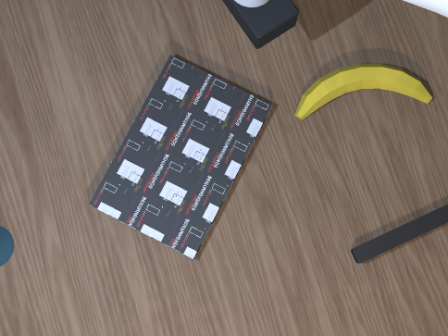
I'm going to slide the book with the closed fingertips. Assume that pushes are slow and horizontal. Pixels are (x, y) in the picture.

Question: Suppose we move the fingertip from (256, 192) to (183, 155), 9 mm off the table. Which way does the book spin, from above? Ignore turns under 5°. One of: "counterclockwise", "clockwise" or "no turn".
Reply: no turn
